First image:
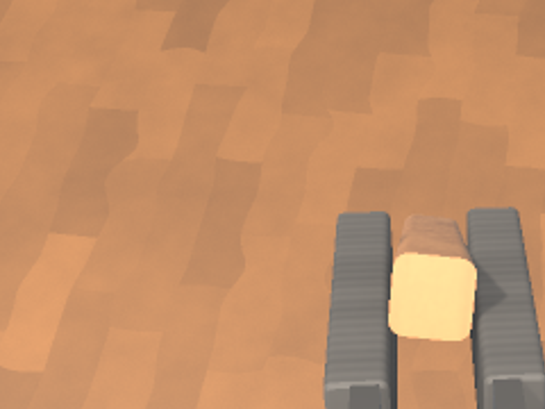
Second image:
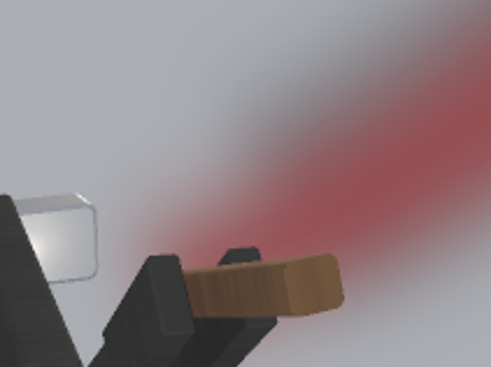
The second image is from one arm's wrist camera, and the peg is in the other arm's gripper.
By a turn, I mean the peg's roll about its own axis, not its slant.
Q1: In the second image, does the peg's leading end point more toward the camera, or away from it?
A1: toward
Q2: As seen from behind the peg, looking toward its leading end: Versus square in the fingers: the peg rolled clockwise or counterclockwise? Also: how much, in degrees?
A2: clockwise, 8°
